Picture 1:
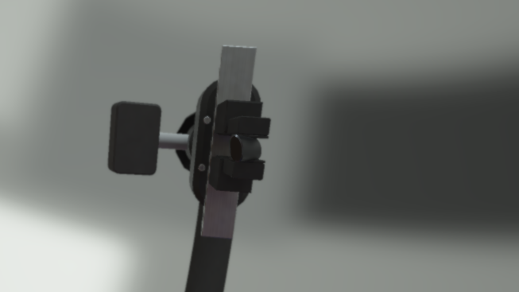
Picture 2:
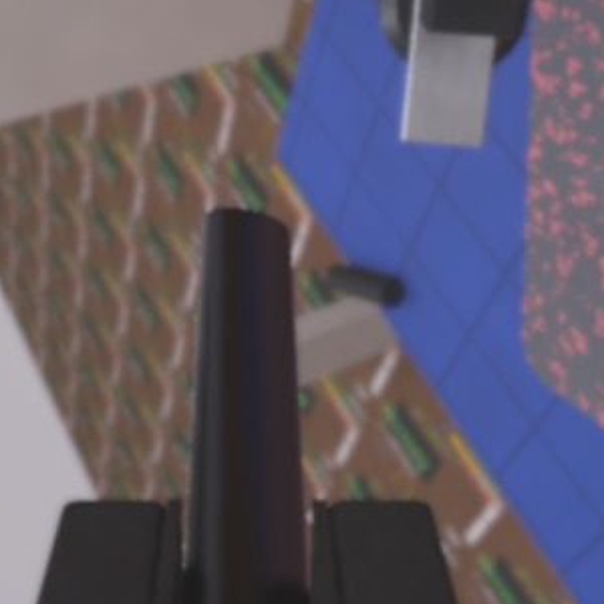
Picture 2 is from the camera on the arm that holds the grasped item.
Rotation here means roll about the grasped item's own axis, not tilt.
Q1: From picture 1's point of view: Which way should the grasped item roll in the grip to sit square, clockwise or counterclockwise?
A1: Clockwise
